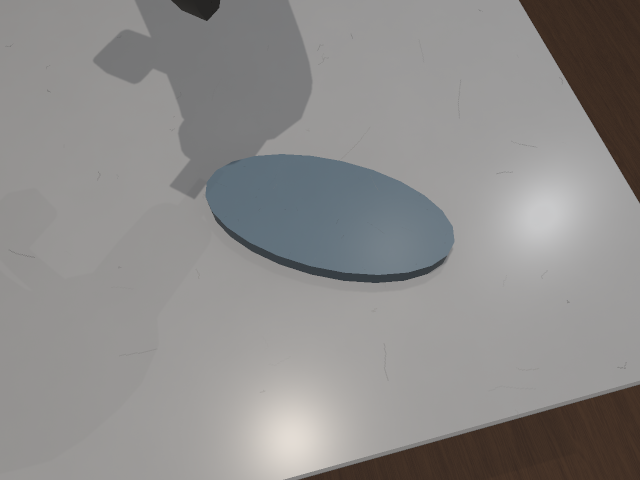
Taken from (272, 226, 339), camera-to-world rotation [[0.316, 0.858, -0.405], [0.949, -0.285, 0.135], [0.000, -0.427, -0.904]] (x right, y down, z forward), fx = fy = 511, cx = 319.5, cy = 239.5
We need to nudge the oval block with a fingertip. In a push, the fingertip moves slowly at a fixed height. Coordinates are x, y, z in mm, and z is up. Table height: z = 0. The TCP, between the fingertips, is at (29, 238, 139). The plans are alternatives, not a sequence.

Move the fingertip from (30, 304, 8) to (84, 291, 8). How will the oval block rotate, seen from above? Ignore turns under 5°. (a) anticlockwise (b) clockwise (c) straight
c

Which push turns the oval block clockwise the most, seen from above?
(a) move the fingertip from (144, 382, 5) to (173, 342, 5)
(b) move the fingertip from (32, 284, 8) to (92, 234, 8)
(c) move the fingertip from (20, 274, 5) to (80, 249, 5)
(a)
